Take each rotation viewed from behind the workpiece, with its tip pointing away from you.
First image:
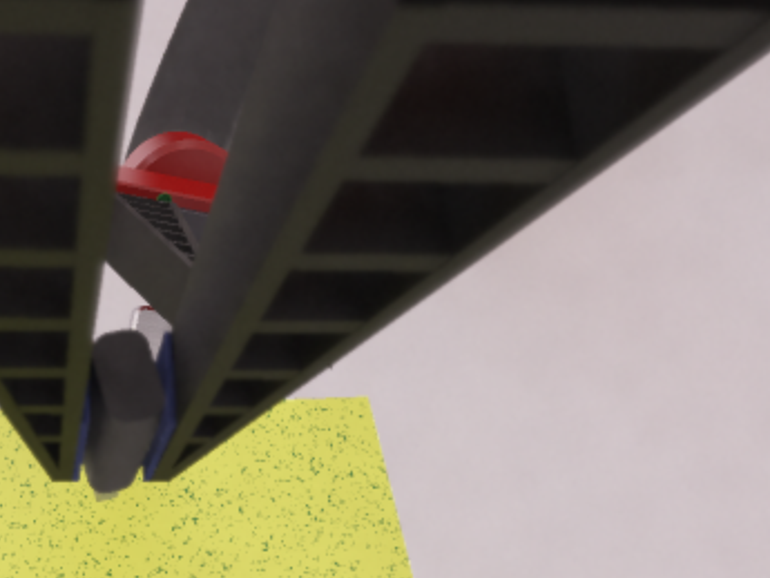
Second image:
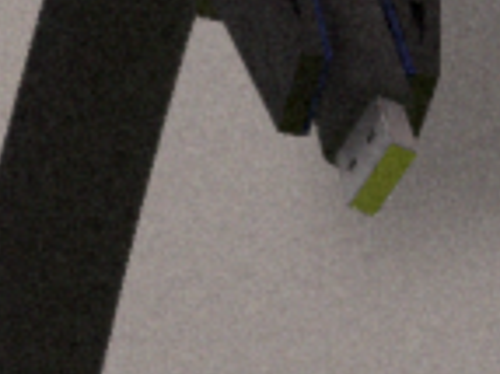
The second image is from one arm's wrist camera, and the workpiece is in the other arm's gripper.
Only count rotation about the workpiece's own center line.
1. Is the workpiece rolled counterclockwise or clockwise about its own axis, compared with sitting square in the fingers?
Counterclockwise
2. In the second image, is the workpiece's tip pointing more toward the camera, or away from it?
Toward
